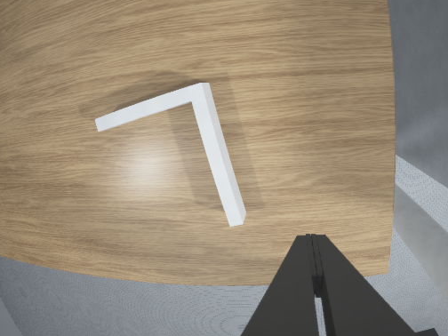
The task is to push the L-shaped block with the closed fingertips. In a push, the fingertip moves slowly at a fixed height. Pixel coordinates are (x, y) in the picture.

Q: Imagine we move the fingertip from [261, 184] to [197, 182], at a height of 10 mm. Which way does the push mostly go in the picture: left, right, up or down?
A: left

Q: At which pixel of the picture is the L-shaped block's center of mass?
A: [184, 134]

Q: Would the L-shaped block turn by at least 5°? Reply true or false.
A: true
